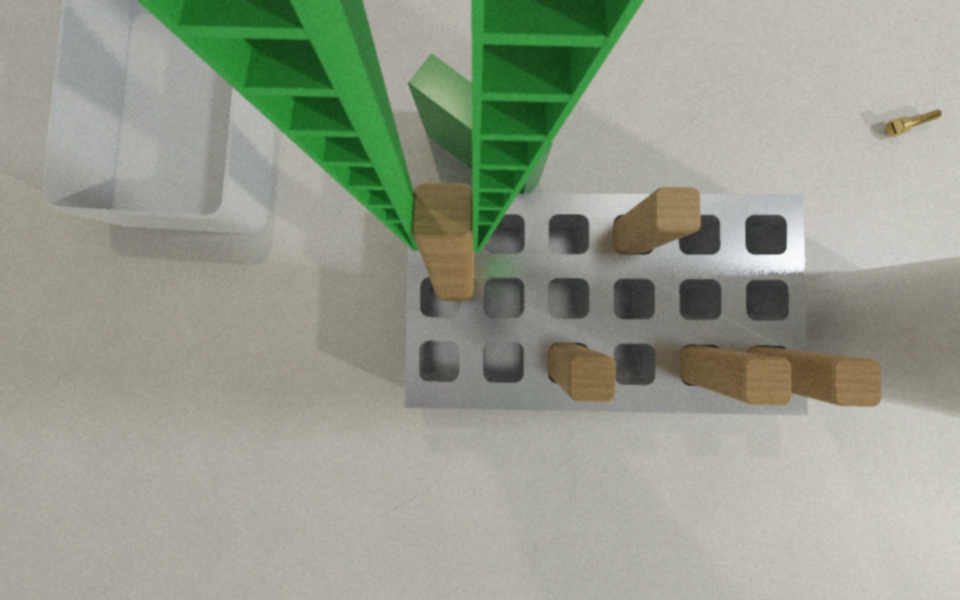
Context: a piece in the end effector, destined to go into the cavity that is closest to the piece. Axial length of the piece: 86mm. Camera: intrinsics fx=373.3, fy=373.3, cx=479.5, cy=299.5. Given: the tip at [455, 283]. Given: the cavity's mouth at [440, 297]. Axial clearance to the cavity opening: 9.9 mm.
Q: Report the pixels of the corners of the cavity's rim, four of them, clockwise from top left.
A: [420, 276], [460, 277], [460, 317], [419, 317]

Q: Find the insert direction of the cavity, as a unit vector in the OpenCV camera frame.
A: [0.03, 0.04, 1.00]

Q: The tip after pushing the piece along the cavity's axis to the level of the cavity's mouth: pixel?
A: [457, 285]

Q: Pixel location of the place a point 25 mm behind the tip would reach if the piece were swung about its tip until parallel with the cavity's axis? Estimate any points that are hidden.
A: [450, 279]

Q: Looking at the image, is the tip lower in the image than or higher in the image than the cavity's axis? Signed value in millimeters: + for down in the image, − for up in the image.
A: -6.8

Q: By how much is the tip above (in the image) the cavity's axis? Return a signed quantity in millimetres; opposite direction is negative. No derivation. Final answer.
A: 6.8

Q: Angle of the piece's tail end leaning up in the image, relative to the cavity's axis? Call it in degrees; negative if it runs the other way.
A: 12

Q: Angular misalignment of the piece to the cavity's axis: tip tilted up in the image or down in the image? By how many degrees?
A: 12° down

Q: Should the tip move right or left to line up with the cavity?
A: Left

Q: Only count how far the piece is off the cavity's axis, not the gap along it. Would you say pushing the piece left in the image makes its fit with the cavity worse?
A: No

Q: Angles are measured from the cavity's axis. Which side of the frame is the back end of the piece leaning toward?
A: Right

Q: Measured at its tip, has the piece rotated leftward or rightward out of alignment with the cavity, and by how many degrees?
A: Leftward, 3°
